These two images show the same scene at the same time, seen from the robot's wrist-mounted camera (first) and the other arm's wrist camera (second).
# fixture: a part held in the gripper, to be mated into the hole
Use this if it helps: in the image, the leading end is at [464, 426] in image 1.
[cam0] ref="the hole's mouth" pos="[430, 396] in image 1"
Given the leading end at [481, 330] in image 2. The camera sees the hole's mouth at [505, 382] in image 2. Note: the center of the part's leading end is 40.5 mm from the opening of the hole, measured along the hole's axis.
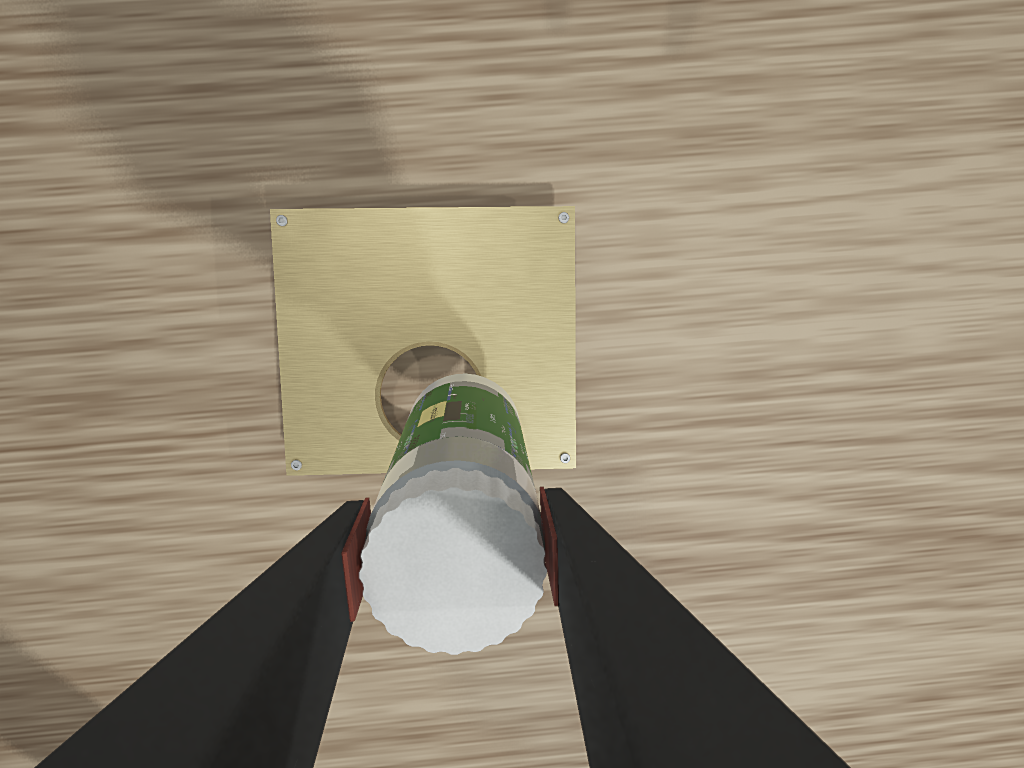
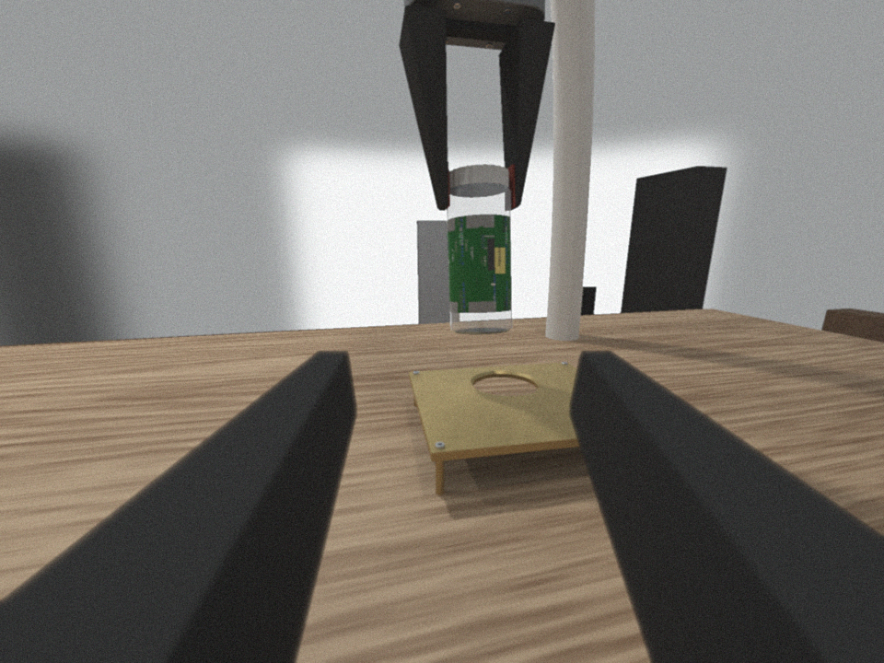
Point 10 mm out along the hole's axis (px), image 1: [428, 399]
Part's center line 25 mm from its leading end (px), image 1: [463, 446]
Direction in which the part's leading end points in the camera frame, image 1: [-0.06, -0.24, 0.97]
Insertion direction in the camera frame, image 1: [-0.04, -0.12, 0.99]
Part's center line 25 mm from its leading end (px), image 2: [480, 298]
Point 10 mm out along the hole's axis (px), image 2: [505, 370]
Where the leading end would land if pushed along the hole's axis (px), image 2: [480, 380]
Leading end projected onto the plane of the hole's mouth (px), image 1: [467, 410]
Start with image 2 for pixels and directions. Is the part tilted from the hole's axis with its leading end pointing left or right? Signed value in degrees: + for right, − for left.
+3
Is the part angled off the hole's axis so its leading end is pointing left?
No
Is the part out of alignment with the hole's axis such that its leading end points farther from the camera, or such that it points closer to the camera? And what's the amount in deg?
7 degrees closer
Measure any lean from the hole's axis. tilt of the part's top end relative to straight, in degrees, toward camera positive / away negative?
-7°
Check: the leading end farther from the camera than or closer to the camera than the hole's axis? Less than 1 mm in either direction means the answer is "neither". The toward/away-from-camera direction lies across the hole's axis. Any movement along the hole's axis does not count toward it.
Farther
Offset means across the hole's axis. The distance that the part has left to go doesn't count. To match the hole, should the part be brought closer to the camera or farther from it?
Closer
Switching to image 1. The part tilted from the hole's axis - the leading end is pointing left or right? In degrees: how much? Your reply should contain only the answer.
1 degree left
